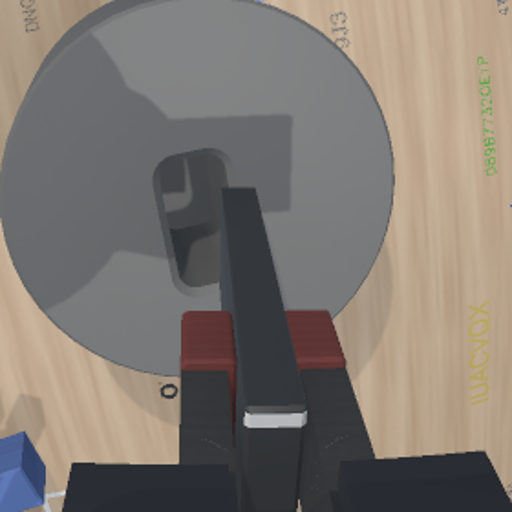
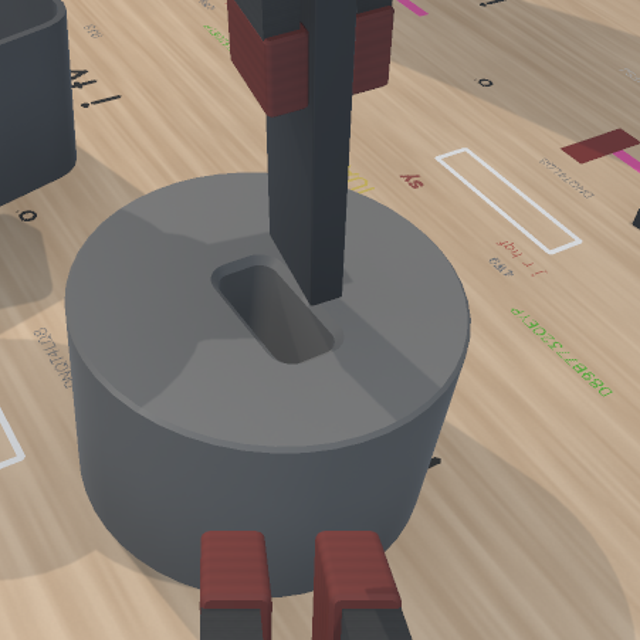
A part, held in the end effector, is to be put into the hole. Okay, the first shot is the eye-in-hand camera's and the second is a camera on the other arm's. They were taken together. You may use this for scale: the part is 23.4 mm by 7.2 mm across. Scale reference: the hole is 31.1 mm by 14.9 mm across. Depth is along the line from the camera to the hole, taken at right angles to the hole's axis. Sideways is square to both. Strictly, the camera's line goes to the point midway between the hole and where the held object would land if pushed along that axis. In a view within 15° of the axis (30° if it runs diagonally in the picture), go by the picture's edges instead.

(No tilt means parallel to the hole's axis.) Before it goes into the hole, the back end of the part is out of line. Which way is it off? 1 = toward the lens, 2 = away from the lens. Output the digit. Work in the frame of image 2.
1
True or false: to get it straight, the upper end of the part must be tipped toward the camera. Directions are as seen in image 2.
False
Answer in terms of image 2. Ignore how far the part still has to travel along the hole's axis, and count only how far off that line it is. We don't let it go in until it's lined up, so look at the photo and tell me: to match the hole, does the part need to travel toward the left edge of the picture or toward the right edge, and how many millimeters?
Toward the left edge, 5.1 mm
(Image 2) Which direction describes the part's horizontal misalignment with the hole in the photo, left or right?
Right
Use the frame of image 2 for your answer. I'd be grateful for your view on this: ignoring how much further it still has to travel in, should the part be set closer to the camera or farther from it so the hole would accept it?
closer
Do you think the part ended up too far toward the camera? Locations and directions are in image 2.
No
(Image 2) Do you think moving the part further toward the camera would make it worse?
No
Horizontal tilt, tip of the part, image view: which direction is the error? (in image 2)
Right
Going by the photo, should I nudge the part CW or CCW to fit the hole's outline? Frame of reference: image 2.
Nudge it 10° CCW.
